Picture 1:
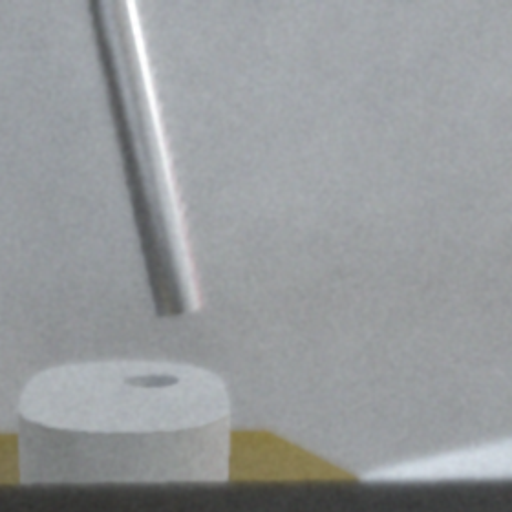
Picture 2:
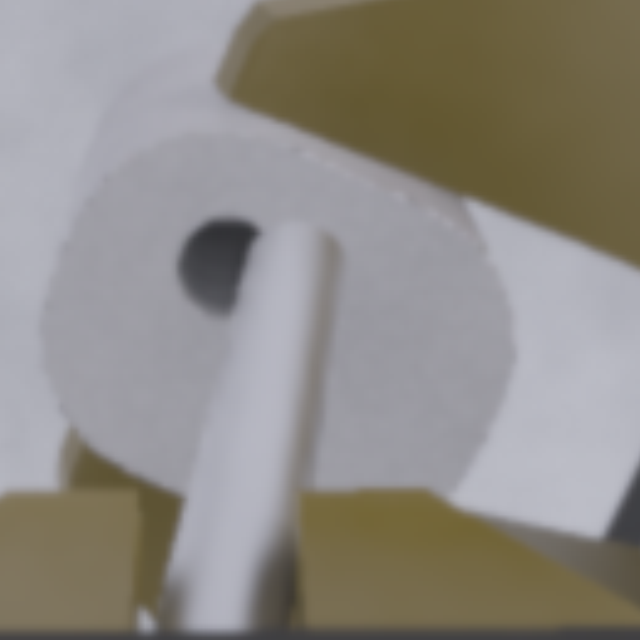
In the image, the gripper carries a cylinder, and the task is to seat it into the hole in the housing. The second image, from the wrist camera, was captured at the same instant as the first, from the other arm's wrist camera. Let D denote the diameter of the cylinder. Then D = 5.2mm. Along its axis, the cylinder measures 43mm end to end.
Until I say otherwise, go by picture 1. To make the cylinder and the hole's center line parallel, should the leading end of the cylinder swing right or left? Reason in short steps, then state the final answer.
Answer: Leading end at (181, 310)
20 mm back along its center line: (132, 92)
If it were straight, that would be at (184, 85)
The difference has a component of 51.2 px left
At about 11.21 px/mm, that's 51.2 / 11.21 = 4.6 mm
Its rear end leans asin(4.6 / 20) = 13° that way, so its leading end points right
So: Left
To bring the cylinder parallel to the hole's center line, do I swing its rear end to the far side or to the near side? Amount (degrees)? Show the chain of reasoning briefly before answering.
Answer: If it were straight, the cylinder would be seen about 79° from end-on
It's seen about 80° from end-on
Its rear end leans 80 - 79 = 1° to the far side, so its leading end points to the near side
So: 1° to the near side
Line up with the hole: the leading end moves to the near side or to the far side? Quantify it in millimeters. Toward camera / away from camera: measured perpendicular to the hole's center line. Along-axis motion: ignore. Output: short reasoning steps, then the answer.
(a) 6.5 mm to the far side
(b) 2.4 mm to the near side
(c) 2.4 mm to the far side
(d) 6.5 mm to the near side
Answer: Picture 1: leading end at (181, 310), hole at (150, 380)
Picture 2: leading end at (297, 270), hole at (228, 269)
Let g be the gap along the axis, d the offset away from picture 1's camera, and s the offset to the right in picture 1
s ≈ 3.0 mm
In picture 1 it looks 6.7 mm out along the axis: 0.97 g + 0.26 d = 6.7
In picture 2 it looks 3.5 mm across the axis (right is positive): -0.89 d + 0.46 s = 3.5
Solving: g = 7.5 mm, d = -2.4 mm
So: c
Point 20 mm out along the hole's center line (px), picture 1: (151, 173)
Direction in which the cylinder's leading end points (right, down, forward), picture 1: [0.23, 0.92, 0.32]
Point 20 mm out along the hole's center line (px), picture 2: (231, 364)
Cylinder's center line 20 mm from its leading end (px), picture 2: (258, 456)
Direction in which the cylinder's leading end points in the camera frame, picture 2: [0.09, -0.52, 0.85]
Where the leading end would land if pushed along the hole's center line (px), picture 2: (293, 239)
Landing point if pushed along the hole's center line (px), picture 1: (180, 386)
